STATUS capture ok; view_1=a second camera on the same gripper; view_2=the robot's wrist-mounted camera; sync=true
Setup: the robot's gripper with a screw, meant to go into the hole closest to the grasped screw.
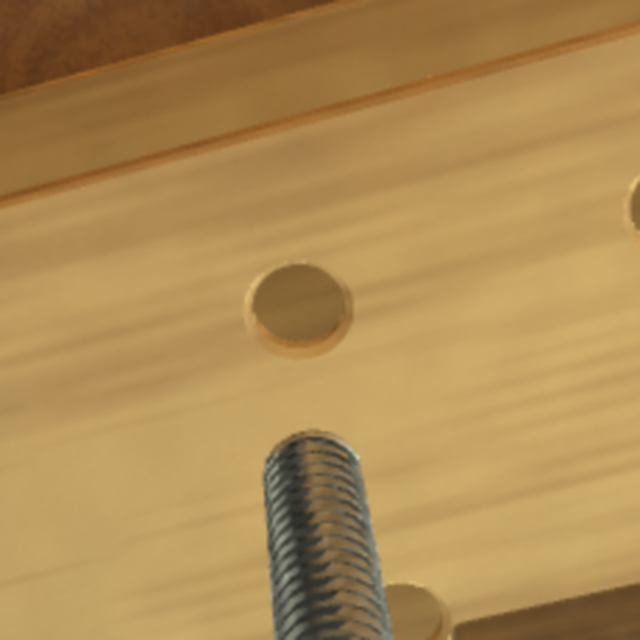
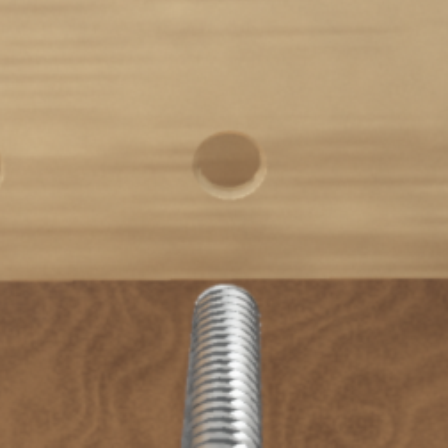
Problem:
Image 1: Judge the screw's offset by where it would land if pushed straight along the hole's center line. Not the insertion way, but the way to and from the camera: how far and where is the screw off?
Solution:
3 mm too close to the camera

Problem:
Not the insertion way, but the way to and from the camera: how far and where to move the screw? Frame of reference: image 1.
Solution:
3 mm farther from the camera

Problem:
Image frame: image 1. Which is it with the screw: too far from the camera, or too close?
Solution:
Too close to the camera, 3 mm.

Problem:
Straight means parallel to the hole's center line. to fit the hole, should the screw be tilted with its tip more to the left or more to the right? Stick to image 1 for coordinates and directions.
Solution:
right

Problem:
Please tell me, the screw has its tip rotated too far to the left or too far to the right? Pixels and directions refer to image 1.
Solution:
Too far to the left.
